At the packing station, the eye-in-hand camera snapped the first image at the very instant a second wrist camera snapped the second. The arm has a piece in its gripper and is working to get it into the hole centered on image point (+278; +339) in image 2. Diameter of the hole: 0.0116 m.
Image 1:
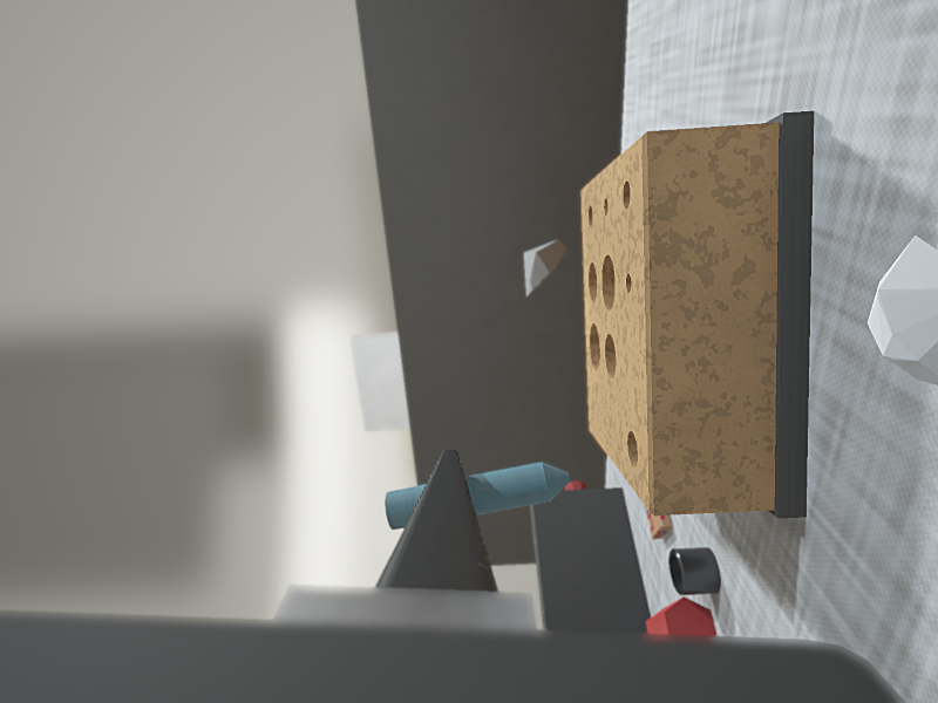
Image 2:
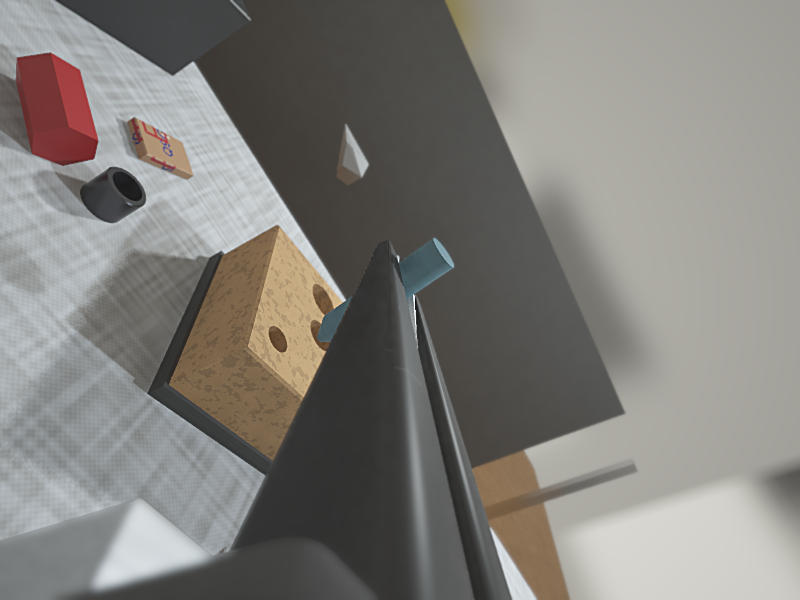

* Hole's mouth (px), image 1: (632, 449)
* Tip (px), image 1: (569, 477)
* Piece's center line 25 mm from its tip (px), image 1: (484, 493)
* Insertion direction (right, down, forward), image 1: [1.00, -0.06, -0.03]
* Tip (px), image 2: (319, 338)
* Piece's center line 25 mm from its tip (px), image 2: (374, 300)
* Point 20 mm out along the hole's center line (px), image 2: (320, 318)
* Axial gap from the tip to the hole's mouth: 22.5 mm
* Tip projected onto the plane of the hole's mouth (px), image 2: (268, 363)
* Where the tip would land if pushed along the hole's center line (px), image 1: (647, 473)
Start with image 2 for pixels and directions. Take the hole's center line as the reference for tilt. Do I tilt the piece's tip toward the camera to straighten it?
Yes.
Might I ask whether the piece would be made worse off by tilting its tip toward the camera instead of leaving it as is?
No
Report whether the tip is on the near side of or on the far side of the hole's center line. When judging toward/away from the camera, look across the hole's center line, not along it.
Near side
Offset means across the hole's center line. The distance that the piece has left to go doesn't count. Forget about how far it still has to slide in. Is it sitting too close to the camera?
Yes
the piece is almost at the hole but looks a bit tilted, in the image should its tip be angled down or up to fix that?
its tip should be angled up.
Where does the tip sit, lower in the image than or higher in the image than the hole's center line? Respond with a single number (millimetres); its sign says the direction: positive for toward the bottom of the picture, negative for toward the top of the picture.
+6.6
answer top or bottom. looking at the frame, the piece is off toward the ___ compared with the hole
bottom
